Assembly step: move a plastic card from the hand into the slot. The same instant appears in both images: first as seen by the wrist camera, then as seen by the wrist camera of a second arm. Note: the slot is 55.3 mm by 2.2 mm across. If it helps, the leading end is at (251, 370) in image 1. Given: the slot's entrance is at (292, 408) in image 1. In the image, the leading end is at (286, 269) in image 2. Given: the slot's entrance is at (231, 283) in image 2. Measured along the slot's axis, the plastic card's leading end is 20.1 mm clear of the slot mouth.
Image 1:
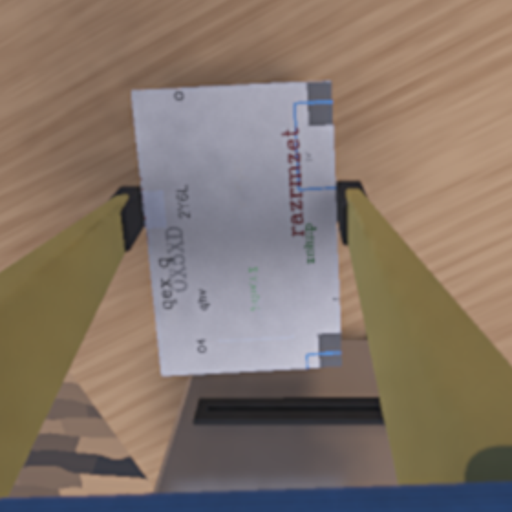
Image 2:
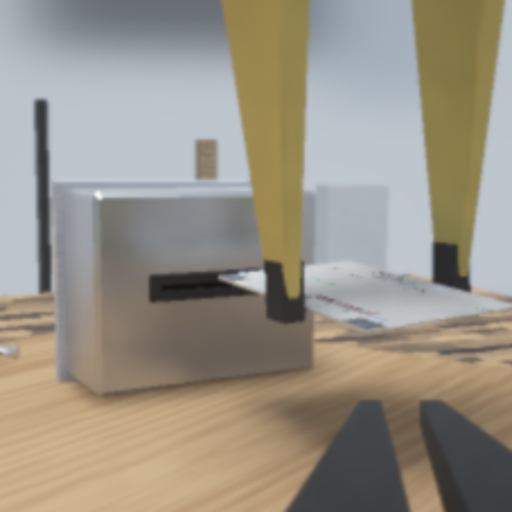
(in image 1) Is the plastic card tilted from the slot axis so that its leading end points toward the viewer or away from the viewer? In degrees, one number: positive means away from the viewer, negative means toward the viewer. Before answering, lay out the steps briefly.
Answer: If it were straight, the plastic card would be seen about 51° from end-on
It's seen about 54° from end-on
Its back end leans 54 - 51 = 3° away from the viewer, so its leading end points toward the viewer
Answer: -3
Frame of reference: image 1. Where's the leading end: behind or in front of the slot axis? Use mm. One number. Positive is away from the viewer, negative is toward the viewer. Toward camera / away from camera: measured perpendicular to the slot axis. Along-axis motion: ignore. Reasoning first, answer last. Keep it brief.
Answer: Image 1: leading end at (251, 370), slot at (292, 408)
Image 2: leading end at (286, 269), slot at (231, 283)
Let g be the gap along the axis, d the offset away from image 1's camera, and s the offset to the right in image 1
s ≈ -12.2 mm
In image 1 it looks 10.2 mm out along the axis: 0.73 g + 0.68 d + 0.03 s = 10.2
In image 2 it looks -10.2 mm across the axis (down is positive): 0.92 d + 0.39 s = -10.2
Solving: g = 20.0 mm, d = -5.9 mm
Answer: -5.9
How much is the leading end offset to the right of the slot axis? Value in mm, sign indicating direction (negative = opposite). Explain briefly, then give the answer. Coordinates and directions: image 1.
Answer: Leading end at (251, 370), slot at (292, 408)
Gap along the axis ≈ 20.1 mm
Pushed straight in, it lands at (254, 426)
Its miss has a component of 38.7 px to the left
Scale that way ≈ 3.17 px/mm
Offset = 38.7 / 3.17 = 12.2 mm
Answer: -12.2
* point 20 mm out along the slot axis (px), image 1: (291, 354)
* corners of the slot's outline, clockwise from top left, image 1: (208, 405), (377, 405), (378, 410), (207, 410)
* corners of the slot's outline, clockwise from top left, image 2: (161, 285), (296, 276), (296, 282), (161, 291)
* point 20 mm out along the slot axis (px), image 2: (257, 290)
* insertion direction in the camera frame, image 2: [-0.52, -0.11, 0.84]
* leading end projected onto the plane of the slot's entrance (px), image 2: (259, 263)
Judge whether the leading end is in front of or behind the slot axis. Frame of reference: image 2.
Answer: behind
